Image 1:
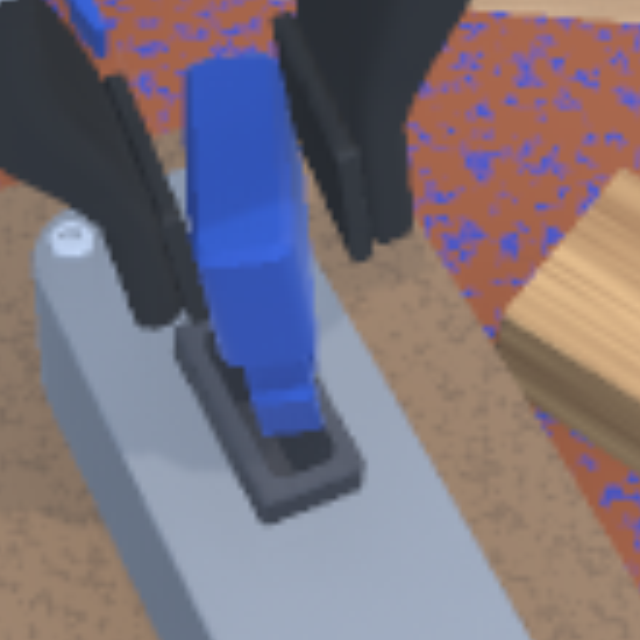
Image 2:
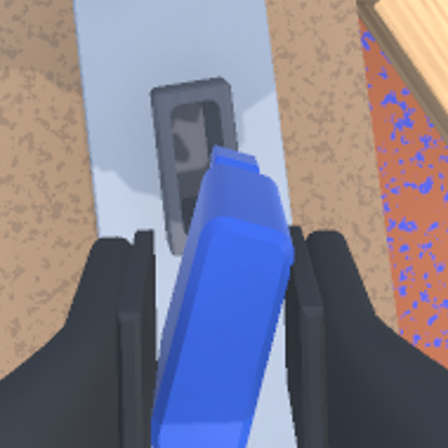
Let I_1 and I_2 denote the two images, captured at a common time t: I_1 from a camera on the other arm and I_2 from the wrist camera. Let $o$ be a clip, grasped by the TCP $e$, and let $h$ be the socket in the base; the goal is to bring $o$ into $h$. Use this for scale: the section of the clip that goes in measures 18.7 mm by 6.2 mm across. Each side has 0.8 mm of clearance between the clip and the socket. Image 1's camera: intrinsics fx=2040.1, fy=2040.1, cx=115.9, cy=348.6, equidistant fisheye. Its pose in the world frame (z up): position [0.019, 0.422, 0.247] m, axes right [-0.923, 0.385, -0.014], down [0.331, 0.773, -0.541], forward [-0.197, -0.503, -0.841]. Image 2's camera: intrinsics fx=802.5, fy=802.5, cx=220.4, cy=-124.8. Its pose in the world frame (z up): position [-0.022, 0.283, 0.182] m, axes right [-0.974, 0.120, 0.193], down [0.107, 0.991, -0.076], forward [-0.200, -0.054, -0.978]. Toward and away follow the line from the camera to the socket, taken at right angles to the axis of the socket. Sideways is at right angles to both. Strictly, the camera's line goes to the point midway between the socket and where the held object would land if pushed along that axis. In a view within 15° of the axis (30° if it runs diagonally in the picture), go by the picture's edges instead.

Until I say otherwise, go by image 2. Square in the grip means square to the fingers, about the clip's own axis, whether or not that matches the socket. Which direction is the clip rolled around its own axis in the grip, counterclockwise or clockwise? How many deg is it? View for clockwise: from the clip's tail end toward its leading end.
16.6 deg clockwise

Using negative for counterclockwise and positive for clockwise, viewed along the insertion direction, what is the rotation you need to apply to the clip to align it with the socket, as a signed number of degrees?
-22.1°

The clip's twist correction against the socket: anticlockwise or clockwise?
The twist correction is anticlockwise.

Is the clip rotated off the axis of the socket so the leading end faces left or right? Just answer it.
Right

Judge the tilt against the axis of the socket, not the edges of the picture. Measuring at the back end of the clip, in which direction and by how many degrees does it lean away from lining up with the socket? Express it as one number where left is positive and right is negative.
+9.1°

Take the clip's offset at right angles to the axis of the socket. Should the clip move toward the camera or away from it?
toward

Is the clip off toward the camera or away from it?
away
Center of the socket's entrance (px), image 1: (268, 394)
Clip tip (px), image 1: (287, 360)
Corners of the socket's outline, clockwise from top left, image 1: (197, 334), (261, 311), (341, 456), (275, 482)
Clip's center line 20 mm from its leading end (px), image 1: (262, 259)
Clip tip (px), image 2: (219, 209)
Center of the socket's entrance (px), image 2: (201, 168)
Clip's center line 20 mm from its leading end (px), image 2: (220, 268)
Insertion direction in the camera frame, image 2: [-0.19, 0.08, 0.98]
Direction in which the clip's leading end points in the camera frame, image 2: [-0.01, 0.08, 1.00]
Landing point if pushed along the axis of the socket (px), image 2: (206, 186)
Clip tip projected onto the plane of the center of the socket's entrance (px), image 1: (282, 414)

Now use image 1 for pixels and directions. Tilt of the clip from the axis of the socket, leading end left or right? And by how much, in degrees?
9.8 deg right
